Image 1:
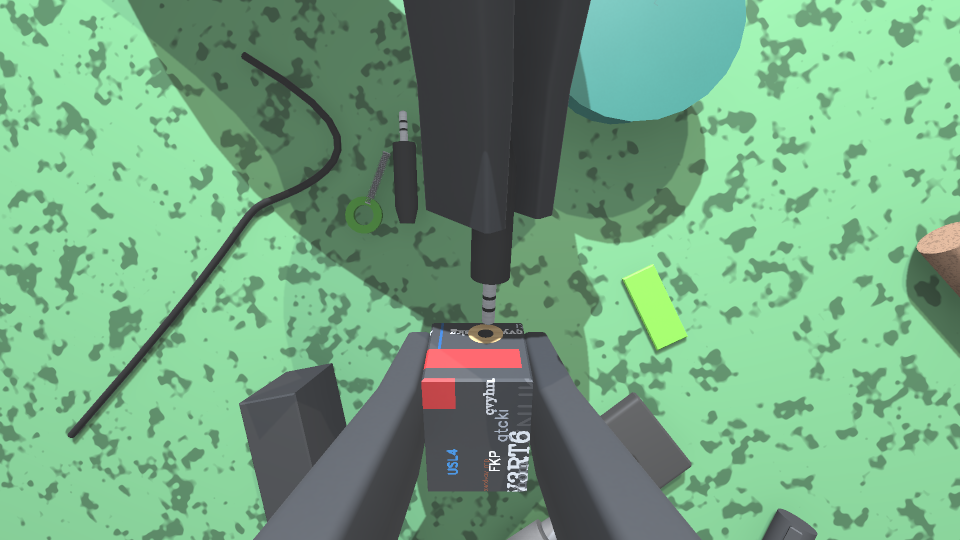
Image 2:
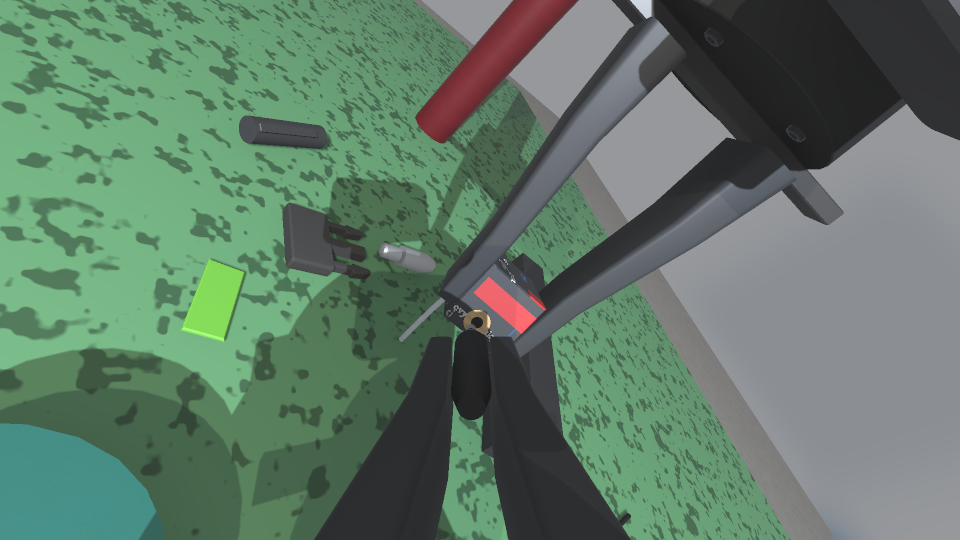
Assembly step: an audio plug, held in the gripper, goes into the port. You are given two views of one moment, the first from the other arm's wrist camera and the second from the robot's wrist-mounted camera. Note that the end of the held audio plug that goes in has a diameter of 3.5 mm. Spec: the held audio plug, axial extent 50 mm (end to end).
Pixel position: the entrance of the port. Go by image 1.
(485, 333)

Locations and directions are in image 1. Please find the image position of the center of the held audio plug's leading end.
(488, 322)

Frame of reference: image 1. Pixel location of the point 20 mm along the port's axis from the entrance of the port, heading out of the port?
(486, 264)

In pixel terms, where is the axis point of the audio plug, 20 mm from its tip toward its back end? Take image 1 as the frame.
(491, 254)

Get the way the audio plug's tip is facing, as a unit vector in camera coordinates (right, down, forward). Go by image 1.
[-0.03, 0.92, 0.40]

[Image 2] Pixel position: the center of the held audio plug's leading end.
(470, 328)

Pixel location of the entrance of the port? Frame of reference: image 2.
(476, 322)

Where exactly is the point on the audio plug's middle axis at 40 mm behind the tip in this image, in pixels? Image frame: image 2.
(471, 386)

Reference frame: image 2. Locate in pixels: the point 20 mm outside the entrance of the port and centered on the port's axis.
(478, 348)

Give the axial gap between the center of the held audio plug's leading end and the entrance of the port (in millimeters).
2 mm

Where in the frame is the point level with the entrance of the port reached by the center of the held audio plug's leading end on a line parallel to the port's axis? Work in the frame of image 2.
(470, 326)

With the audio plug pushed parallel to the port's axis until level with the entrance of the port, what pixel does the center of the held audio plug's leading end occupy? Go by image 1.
(488, 328)

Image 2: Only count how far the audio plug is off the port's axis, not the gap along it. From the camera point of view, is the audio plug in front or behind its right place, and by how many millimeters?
Behind, 1 mm

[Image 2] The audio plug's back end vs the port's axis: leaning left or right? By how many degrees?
0 degrees

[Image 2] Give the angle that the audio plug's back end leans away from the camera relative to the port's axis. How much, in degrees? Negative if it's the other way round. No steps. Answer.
-2

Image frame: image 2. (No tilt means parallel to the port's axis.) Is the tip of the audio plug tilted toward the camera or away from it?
away

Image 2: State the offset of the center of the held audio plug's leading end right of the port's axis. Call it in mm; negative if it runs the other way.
-2

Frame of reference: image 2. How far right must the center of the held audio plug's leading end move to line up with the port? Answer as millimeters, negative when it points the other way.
2
